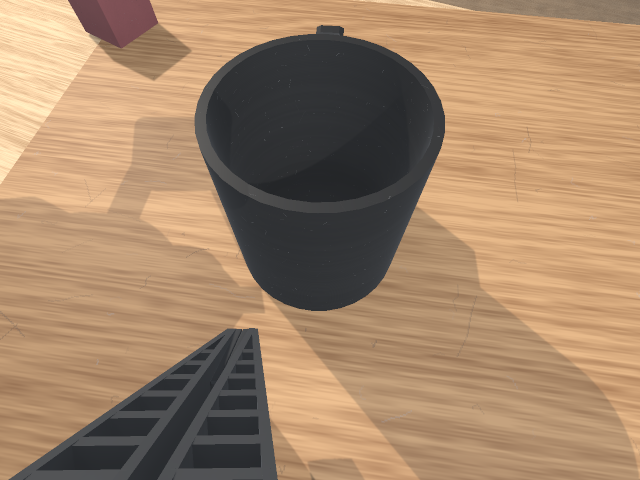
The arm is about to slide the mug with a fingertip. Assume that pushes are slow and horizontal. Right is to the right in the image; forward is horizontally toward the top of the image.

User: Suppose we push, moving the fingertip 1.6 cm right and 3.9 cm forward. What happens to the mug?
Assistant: It slides along with almost no turn.
